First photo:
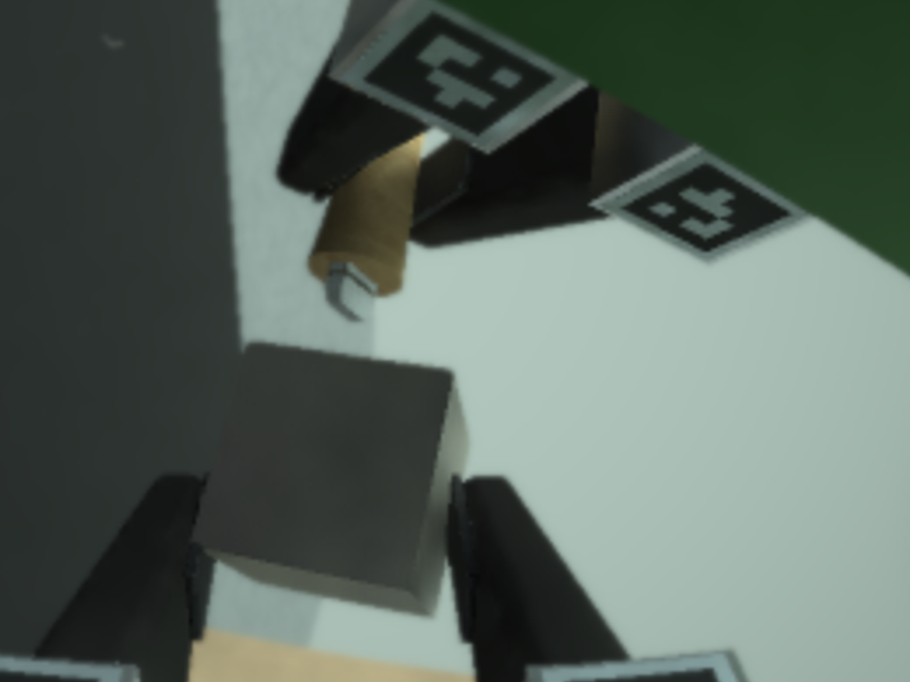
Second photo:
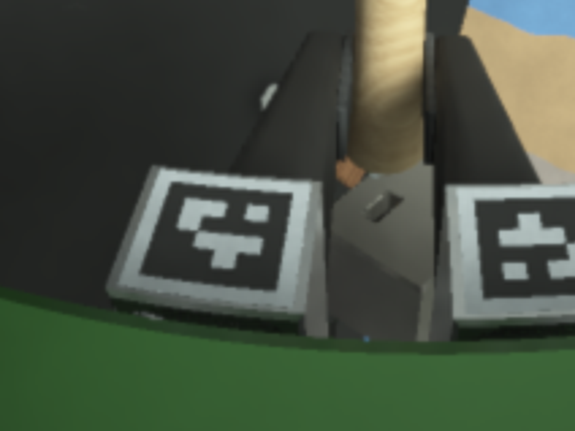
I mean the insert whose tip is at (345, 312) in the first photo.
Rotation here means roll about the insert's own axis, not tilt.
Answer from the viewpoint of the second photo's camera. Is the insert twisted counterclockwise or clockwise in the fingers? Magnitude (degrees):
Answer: 30° counterclockwise
